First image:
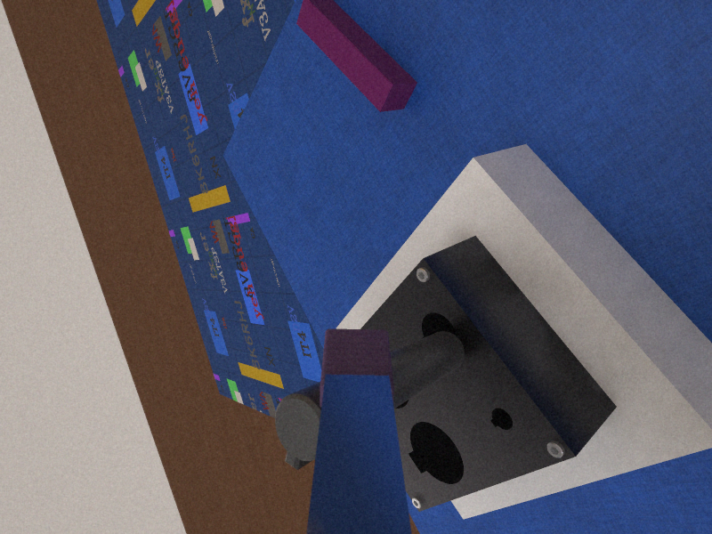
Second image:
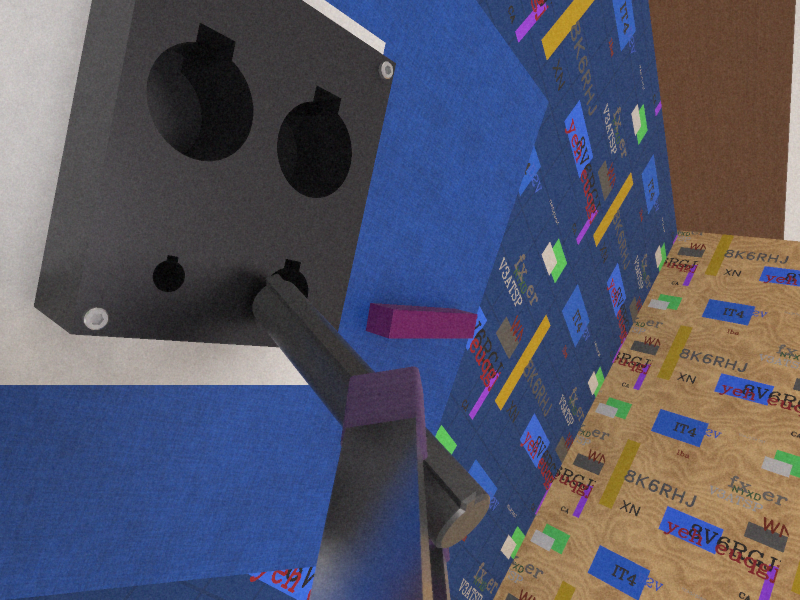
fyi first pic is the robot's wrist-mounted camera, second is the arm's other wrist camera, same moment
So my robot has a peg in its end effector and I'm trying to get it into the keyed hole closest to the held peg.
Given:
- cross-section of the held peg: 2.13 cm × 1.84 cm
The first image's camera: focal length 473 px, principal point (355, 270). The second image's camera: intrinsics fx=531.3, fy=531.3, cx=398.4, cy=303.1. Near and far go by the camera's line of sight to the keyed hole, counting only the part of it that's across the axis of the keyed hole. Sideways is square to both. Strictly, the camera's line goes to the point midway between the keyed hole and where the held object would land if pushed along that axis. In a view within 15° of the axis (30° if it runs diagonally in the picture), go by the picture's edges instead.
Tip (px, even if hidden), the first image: (445, 350)
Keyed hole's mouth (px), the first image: (438, 333)
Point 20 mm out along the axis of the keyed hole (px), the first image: (411, 350)
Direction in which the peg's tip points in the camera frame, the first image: [0.54, -0.06, 0.84]
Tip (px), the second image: (274, 300)
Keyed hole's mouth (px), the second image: (286, 294)
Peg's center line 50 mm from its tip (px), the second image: (347, 385)
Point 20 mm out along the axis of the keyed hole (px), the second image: (318, 304)
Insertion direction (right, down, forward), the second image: [-0.72, -0.19, 0.67]
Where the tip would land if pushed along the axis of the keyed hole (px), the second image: (266, 297)
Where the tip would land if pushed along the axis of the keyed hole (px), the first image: (452, 346)
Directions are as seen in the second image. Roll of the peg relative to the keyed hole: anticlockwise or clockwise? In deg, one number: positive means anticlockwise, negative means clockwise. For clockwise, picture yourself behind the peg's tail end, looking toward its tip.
+33.5
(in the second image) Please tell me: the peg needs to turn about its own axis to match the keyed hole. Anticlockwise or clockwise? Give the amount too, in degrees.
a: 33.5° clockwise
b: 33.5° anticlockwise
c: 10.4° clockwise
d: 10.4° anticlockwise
a
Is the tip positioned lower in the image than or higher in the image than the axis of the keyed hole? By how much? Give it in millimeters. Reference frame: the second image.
Lower, 3.6 mm
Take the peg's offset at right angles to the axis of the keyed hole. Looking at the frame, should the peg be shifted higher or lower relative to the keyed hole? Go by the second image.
Higher
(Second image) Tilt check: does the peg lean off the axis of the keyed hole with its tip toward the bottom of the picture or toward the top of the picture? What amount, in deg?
Up, 21.4°
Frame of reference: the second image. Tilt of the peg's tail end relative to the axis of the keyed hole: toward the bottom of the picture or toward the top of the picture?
Down
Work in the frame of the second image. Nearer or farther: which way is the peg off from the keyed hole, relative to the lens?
Nearer
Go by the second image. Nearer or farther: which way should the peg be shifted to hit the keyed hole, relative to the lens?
Farther
